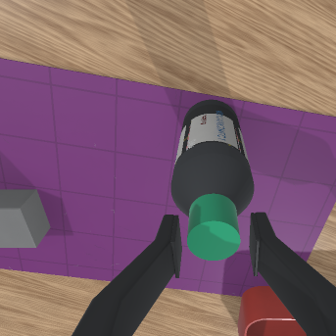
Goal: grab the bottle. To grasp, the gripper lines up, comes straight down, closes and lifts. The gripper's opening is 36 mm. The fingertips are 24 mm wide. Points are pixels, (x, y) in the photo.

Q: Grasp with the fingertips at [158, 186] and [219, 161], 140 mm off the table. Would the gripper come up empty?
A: Yes.
